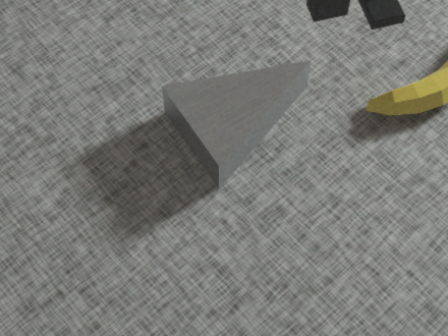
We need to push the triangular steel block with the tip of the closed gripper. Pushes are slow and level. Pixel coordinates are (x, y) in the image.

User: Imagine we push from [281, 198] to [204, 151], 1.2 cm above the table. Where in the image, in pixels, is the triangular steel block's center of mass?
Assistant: [231, 115]

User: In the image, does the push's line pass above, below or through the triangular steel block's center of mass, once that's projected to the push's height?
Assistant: Below it

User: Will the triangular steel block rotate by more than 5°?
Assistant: Yes
